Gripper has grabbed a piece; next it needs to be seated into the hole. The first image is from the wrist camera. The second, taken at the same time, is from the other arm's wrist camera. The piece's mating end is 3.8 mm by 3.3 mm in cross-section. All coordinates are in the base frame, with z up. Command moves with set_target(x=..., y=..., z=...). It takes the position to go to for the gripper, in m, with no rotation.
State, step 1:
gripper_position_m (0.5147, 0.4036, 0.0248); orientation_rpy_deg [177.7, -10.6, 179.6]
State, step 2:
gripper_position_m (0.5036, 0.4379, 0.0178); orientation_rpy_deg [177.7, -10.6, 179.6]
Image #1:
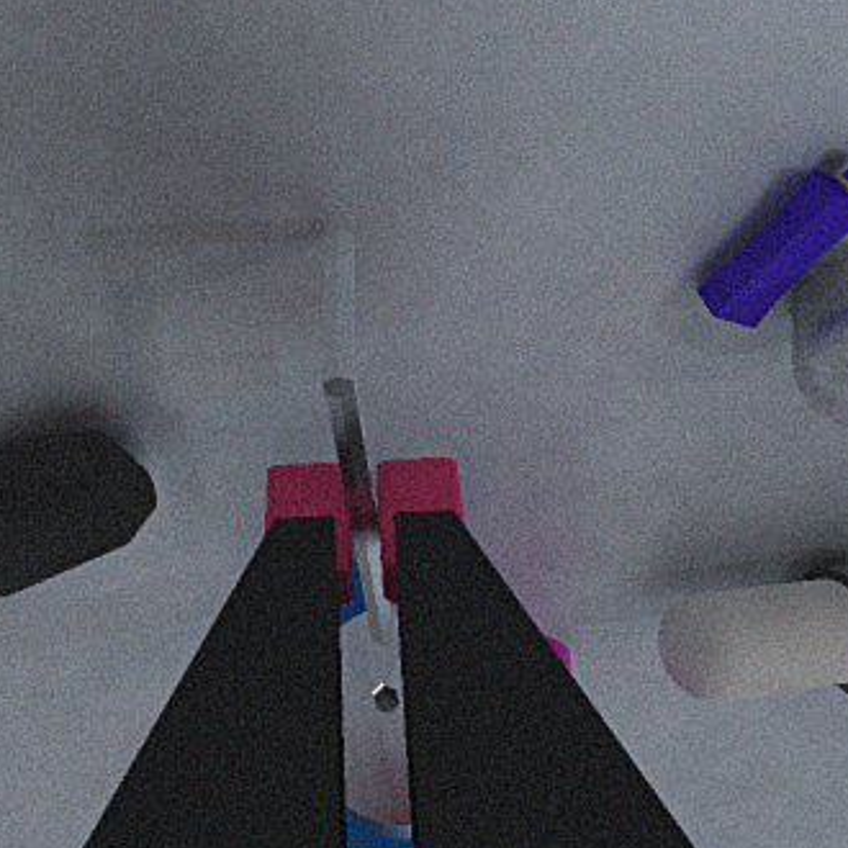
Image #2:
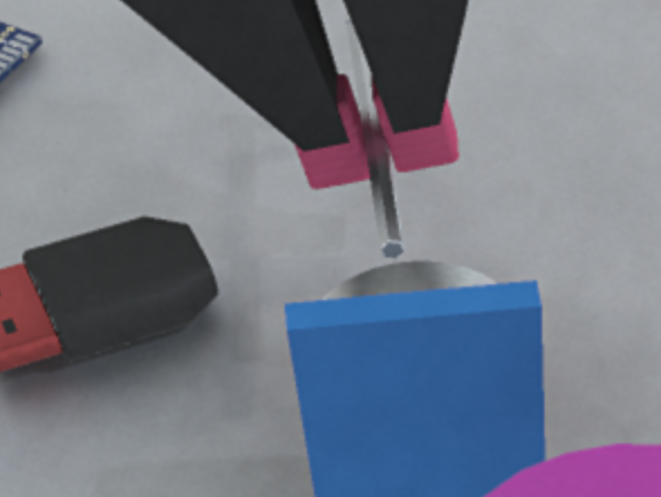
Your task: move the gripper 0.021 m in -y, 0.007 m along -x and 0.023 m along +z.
set_target(x=0.4966, y=0.4169, z=0.0408)
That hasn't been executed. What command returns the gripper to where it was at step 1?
set_target(x=0.5147, y=0.4036, z=0.0248)
